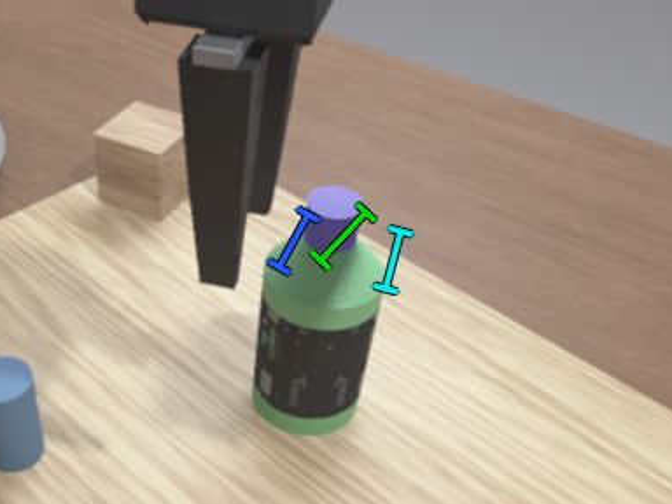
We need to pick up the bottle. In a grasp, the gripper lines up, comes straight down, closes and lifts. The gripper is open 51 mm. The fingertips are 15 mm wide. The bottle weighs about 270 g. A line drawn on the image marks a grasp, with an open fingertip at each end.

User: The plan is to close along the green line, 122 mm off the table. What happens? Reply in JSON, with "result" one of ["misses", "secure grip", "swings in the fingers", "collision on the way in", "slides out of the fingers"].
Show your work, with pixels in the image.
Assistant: Open fingertips: [320, 260] and [365, 212]
Way in: clear.
The fingers overlap it by 18 mm from their tips.
Width at the pads: 27 mm
Once gripped, the pads press on it head-on.
Weight: about 270 g
Center of mass: [315, 327], 8 mm horizontally from the middle of where it's gripped
The pads can hold that.
Answer: {"result": "secure grip"}
